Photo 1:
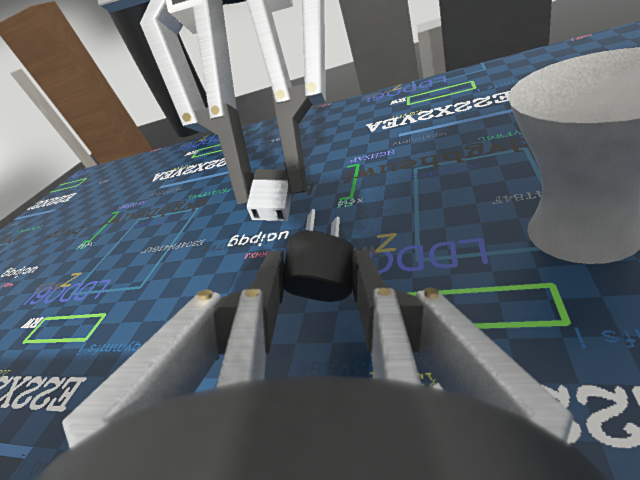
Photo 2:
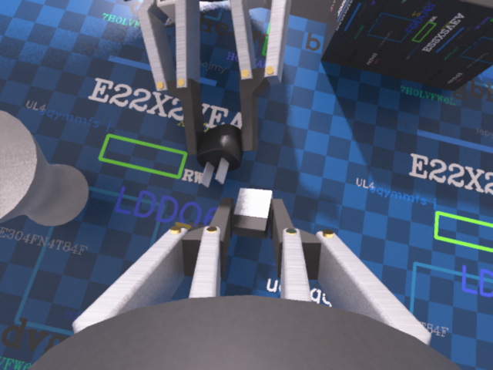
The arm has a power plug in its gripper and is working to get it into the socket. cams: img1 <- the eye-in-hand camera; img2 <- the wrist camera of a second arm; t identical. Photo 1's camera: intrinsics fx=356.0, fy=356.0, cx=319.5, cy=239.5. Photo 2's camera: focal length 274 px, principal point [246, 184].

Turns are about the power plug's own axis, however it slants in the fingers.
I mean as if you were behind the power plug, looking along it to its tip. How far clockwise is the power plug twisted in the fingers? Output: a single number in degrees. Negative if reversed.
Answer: 22
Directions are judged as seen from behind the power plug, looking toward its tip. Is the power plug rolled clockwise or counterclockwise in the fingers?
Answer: clockwise
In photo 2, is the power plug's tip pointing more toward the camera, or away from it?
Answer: toward
